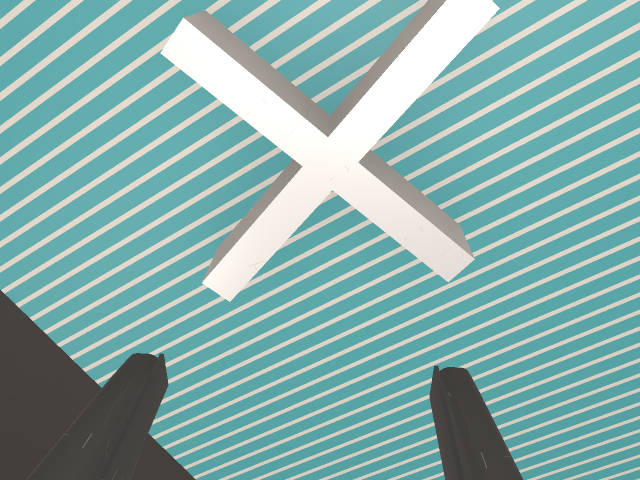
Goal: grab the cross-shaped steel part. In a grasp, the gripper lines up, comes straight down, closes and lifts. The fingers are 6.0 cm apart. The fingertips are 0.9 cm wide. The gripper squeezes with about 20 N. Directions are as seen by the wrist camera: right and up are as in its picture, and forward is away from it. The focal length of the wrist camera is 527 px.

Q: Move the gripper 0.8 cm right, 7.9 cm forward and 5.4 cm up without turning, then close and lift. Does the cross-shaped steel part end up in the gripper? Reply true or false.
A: false

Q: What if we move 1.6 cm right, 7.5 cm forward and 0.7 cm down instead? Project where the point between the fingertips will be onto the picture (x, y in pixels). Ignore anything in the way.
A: [349, 342]

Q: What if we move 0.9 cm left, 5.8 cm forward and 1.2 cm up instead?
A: [279, 295]

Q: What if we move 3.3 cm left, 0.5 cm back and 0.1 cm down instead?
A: [143, 387]

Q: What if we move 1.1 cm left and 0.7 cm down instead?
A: [250, 407]

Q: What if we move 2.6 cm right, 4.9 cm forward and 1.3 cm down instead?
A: [385, 378]

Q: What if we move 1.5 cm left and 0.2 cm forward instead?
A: [234, 372]

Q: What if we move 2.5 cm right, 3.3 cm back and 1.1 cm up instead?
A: [442, 361]
